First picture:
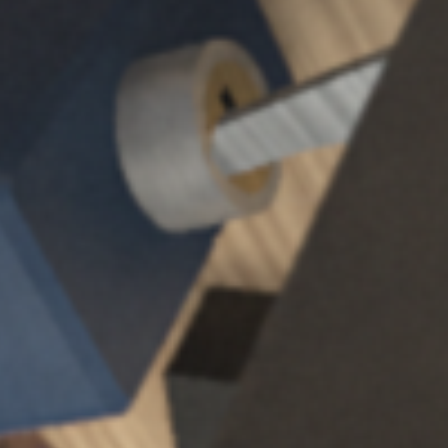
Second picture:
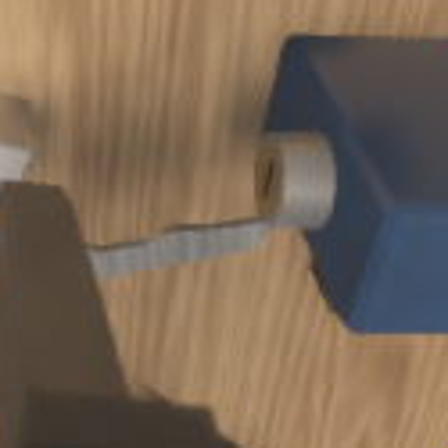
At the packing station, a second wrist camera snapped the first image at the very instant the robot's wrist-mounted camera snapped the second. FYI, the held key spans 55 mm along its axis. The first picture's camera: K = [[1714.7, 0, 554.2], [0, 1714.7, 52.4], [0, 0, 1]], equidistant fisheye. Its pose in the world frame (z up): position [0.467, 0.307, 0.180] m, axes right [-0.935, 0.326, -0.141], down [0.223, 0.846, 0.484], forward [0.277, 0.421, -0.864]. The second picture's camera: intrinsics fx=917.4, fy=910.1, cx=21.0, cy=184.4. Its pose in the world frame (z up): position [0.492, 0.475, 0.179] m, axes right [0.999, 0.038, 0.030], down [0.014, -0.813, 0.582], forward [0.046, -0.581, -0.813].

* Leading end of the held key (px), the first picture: (220,160)
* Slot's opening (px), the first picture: (239,126)
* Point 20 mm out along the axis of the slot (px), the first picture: (415,84)
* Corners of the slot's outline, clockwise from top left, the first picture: (226,83), (260,154), (252,170), (217,97)
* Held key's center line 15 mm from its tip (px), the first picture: (341,113)
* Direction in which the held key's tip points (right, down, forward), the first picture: [-0.84, 0.32, 0.43]
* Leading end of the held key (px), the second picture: (266,224)
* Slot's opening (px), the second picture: (268,179)
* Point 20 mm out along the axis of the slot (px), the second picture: (164,178)
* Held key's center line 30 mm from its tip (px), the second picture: (105,256)
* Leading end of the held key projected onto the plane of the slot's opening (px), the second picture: (281,224)
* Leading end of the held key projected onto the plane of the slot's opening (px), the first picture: (197,165)
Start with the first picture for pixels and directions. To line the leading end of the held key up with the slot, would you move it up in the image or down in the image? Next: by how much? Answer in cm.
Up, 0.3 cm
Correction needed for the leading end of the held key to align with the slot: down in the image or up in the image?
Up
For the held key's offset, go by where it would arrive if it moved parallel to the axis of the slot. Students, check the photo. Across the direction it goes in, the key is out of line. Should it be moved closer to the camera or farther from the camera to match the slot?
Farther
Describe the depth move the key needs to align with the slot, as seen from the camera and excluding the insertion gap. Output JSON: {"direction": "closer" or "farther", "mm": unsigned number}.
{"direction": "farther", "mm": 11}
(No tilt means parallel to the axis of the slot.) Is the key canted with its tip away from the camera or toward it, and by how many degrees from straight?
Tip away from the camera, 10°
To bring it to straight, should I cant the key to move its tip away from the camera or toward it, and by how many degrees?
Tip toward the camera, 10°
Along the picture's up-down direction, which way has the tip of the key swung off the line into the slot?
Downward
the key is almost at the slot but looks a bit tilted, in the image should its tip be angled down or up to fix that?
its tip should be angled up.
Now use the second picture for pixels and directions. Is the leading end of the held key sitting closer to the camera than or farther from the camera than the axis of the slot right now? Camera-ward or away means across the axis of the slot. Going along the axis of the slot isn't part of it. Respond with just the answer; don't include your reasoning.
Closer
